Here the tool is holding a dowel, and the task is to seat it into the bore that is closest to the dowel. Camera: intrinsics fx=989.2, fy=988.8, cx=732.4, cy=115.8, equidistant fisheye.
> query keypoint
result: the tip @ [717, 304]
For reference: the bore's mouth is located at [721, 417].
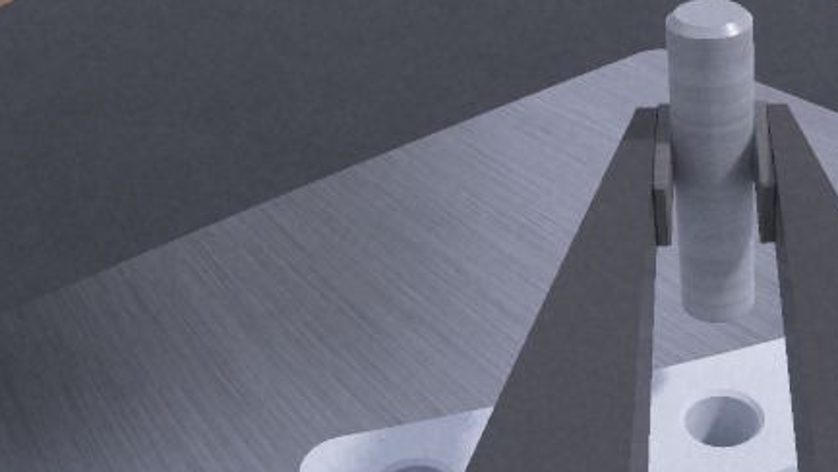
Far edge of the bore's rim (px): [722, 392]
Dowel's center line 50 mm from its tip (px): [710, 64]
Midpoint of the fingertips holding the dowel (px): [712, 129]
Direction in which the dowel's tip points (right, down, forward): [0.01, 0.87, 0.49]
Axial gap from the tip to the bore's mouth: 20.9 mm
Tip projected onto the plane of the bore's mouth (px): [714, 386]

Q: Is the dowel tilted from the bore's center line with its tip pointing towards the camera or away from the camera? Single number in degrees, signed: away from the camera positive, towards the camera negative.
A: 3

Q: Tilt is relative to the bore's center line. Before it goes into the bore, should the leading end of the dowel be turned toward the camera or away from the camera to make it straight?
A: toward

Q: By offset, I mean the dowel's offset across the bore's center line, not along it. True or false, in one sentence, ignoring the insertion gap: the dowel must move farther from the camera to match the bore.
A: False, it must not move farther from the camera.

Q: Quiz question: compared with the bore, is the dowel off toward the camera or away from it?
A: Away from it

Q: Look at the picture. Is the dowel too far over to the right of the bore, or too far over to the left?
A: left
